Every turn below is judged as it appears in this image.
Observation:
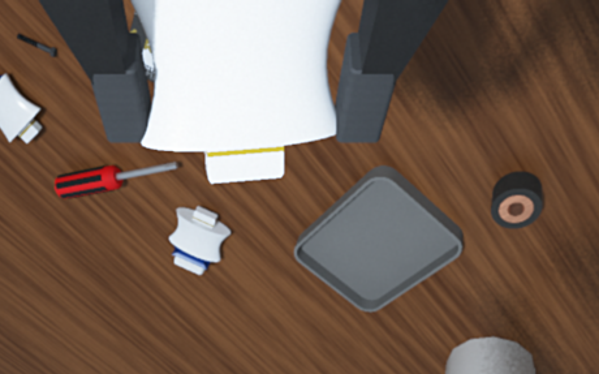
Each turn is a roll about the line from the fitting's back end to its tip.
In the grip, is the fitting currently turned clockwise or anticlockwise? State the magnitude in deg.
8 deg anticlockwise
